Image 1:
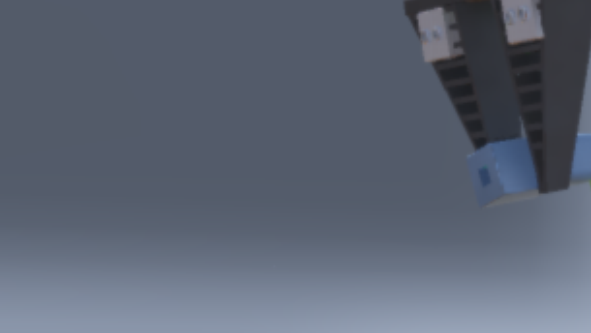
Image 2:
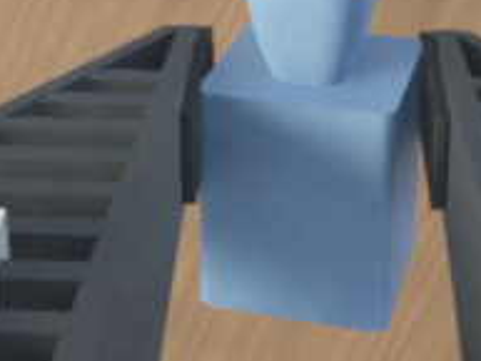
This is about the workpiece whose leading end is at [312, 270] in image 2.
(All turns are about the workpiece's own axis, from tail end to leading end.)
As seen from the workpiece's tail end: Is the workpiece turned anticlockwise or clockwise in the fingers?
Clockwise
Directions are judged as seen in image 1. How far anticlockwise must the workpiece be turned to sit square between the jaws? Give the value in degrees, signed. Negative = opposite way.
-12.7
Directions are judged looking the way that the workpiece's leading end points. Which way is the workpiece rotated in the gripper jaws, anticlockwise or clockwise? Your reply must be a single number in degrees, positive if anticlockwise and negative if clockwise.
-12.7
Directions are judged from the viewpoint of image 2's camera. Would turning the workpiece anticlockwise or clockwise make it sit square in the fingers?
Anticlockwise
